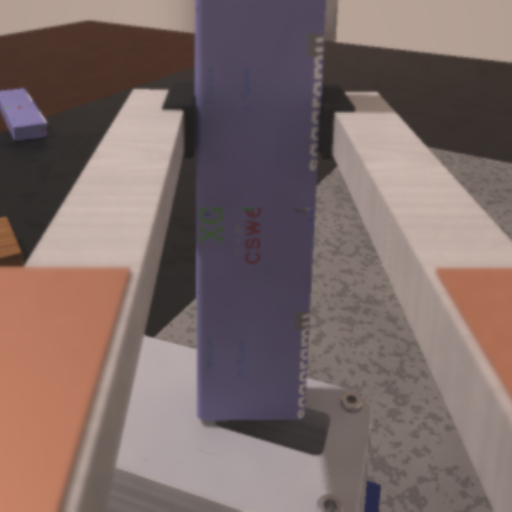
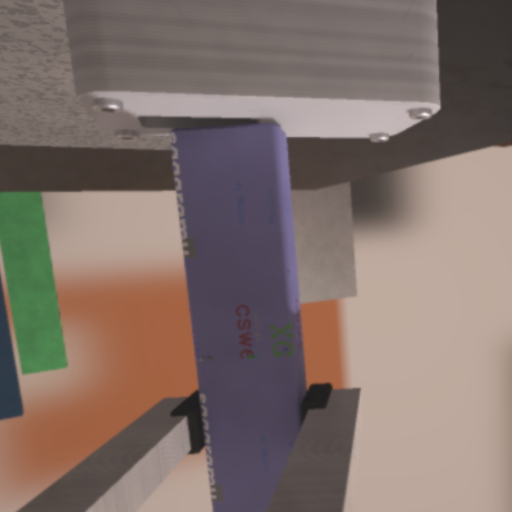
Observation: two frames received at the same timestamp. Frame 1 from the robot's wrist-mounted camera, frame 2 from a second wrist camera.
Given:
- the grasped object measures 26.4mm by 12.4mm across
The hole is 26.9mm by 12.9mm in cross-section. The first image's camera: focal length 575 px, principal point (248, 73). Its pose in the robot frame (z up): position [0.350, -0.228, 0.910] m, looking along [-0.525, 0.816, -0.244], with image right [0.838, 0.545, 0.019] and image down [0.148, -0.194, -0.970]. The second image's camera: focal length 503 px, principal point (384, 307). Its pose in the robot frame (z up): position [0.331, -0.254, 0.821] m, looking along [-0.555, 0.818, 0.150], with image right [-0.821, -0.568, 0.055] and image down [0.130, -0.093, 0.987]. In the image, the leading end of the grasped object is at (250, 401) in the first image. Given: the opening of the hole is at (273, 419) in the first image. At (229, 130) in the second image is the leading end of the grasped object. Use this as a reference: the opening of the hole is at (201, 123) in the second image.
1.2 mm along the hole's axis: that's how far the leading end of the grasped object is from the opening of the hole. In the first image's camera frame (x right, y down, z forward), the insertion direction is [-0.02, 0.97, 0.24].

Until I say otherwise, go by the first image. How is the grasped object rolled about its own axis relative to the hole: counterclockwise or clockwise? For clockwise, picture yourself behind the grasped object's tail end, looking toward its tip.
Counterclockwise
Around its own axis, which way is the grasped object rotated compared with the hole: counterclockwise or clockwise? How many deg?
20.1 degrees counterclockwise
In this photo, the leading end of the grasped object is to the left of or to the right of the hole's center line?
Left
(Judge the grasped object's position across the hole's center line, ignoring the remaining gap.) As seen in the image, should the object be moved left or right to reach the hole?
Right
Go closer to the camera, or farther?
Closer.
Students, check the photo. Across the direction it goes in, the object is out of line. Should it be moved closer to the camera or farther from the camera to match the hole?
Closer
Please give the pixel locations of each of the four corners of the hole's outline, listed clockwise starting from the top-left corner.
(230, 386), (332, 414), (321, 458), (212, 425)
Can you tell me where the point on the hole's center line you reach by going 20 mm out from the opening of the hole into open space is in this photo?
(275, 350)
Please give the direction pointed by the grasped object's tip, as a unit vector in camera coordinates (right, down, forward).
[-0.02, 0.97, 0.24]
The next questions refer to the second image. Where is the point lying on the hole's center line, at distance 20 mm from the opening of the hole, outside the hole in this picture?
(210, 207)
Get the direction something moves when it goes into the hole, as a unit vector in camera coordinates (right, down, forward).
[-0.06, -0.99, -0.15]
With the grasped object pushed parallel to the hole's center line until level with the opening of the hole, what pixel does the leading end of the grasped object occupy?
(229, 125)
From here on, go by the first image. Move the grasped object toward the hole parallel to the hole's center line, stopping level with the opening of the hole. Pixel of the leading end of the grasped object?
(250, 405)
